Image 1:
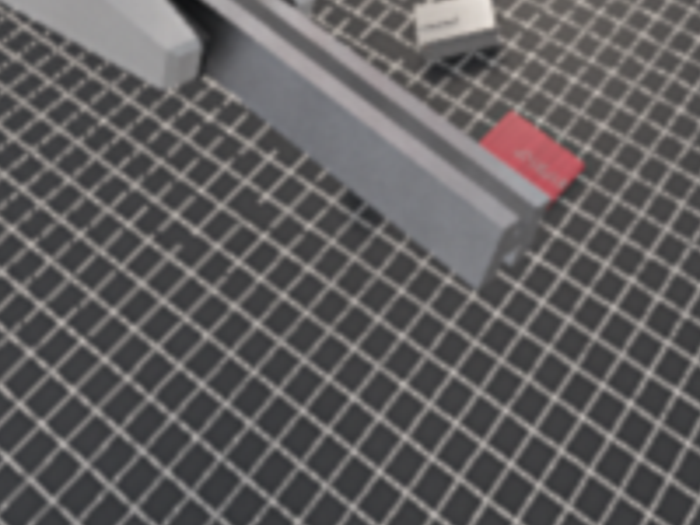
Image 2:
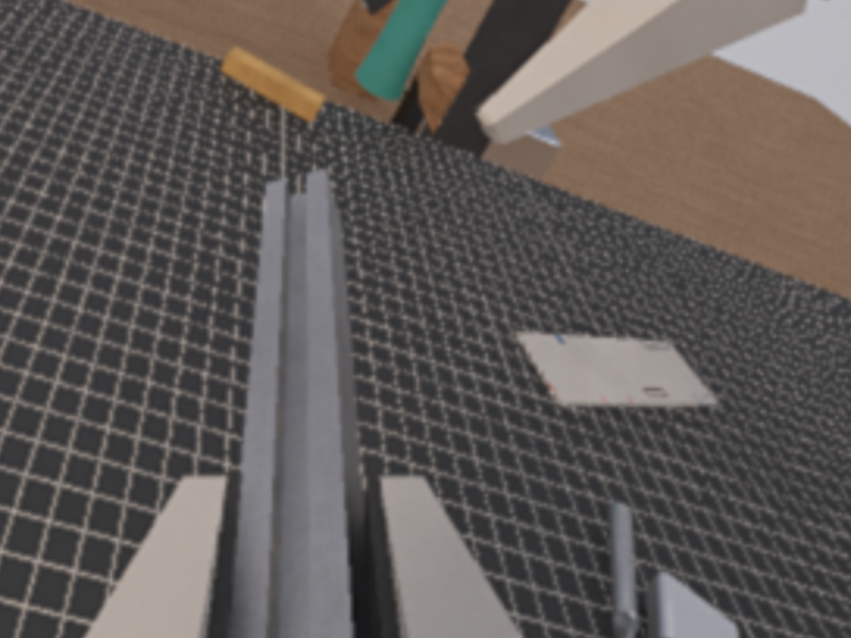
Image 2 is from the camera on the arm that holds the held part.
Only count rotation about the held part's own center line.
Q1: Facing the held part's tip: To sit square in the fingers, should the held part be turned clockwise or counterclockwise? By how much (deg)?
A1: Counterclockwise, 14.9°
